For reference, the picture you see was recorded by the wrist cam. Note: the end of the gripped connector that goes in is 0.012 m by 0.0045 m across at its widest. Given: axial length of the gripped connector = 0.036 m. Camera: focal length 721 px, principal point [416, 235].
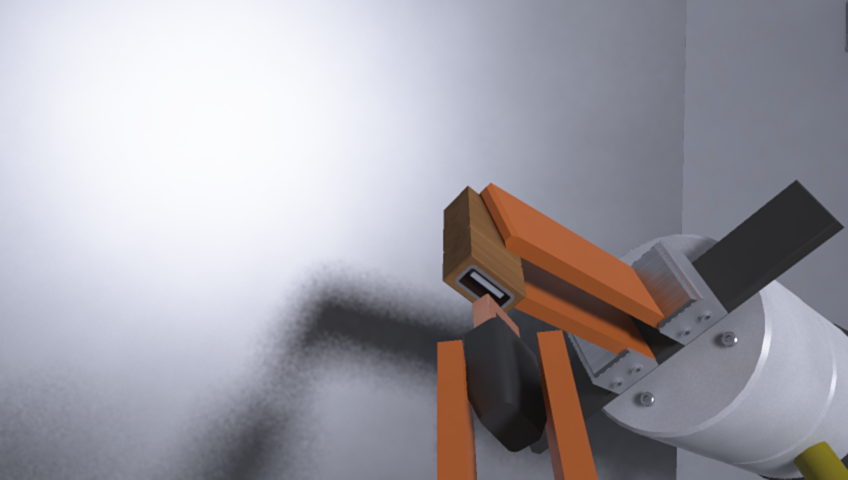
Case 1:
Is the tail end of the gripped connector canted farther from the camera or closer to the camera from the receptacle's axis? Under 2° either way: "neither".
neither
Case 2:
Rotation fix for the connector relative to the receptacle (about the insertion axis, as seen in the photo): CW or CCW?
CCW
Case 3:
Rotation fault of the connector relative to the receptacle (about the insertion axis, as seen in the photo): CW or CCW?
CW
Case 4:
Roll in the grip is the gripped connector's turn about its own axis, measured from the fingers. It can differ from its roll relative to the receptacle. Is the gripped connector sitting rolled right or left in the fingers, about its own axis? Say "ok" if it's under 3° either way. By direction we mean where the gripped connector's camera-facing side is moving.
left
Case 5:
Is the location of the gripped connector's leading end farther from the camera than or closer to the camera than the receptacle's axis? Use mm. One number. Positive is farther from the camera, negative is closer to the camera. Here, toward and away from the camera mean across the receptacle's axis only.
2
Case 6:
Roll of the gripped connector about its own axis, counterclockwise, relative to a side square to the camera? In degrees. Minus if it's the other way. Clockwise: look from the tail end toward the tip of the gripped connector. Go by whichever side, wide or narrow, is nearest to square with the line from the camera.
29.3
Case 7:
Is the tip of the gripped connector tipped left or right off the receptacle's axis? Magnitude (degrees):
1.5° left
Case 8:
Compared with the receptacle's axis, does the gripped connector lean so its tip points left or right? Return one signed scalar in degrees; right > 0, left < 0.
-1.5
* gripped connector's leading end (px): [495, 315]
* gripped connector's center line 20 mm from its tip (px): [503, 372]
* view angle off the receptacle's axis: 33.6°
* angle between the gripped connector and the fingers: 1.5°
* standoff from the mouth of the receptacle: 8 mm
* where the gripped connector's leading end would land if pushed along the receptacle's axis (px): [493, 294]
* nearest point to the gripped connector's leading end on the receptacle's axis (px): [486, 309]
